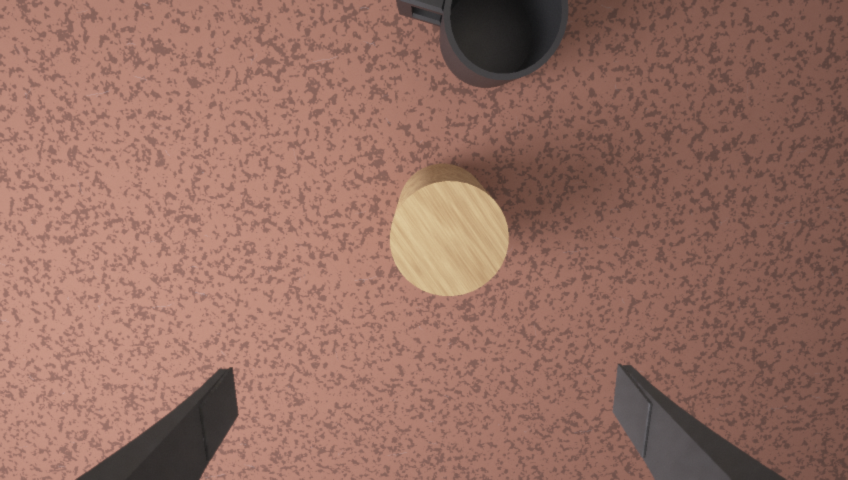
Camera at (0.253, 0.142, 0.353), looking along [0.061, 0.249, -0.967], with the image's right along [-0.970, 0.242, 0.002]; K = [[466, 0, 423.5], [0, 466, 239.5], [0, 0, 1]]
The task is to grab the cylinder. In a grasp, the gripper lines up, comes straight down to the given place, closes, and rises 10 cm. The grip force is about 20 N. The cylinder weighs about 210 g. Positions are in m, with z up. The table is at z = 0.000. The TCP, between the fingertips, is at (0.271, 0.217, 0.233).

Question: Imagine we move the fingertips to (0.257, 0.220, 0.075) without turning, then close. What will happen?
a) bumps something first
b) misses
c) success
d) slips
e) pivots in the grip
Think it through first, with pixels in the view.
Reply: Open fingertips: (358, 245) and (536, 244)
Their height above the table: 0.075 m
Way in: clear.
The fingers overlap it by 0.023 m from their tips.
Width at the pads: 0.066 m
Once gripped, the pads press on it head-on.
Weight: about 210 g
Center of mass: (445, 221), 0.009 m horizontally from the middle of where it's gripped
The pads can hold that.
Answer: c

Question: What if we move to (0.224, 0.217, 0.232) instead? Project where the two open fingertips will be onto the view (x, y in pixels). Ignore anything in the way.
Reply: (393, 353) and (777, 350)

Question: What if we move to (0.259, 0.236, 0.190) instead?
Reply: (325, 365) and (609, 362)

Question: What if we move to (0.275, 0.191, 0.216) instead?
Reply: (217, 292) and (570, 289)

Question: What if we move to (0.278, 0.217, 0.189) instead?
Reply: (264, 329) and (552, 327)

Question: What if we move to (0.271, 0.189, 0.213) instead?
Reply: (230, 281) and (577, 278)
